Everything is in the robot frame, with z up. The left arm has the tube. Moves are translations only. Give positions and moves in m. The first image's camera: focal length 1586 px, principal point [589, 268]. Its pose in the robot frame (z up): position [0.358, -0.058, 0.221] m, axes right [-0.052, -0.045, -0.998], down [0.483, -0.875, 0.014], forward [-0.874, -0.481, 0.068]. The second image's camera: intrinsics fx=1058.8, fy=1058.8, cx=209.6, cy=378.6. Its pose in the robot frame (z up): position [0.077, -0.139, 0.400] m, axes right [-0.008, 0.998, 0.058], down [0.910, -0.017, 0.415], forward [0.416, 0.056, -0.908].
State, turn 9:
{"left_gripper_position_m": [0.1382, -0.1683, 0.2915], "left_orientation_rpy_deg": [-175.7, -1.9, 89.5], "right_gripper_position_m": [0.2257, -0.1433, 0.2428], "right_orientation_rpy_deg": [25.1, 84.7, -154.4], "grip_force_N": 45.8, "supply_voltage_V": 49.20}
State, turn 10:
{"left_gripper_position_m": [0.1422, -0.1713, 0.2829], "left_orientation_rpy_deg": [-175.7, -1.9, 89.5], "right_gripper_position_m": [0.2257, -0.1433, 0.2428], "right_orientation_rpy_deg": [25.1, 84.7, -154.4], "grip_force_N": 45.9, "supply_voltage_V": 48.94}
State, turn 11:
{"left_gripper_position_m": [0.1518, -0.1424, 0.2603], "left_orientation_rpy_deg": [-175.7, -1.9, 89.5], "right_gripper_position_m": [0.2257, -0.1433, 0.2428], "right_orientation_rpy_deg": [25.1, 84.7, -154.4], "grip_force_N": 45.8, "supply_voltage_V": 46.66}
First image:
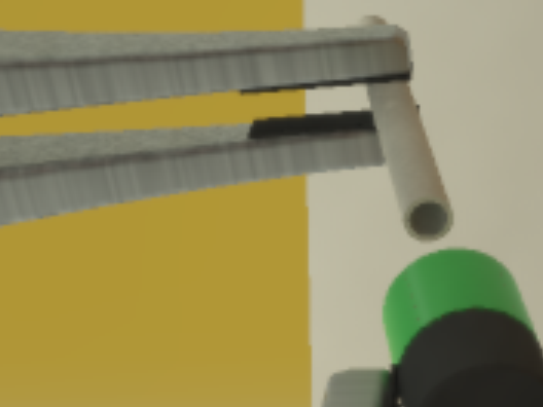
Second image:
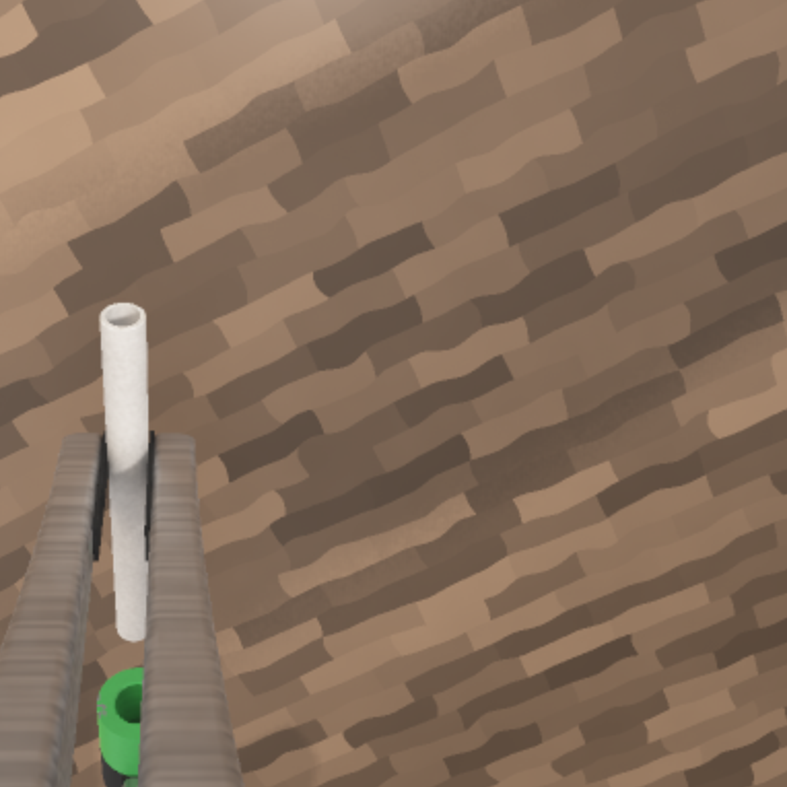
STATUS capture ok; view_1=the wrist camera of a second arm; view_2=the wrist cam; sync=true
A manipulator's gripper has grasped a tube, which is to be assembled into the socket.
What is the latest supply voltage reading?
46.66 V

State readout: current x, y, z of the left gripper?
[0.1518, -0.1424, 0.2603]

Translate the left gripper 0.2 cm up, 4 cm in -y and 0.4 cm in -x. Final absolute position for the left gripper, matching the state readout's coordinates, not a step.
[0.1478, -0.1824, 0.2623]

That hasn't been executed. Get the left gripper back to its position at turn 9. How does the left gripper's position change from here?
[-0.0136, -0.0259, 0.0312]
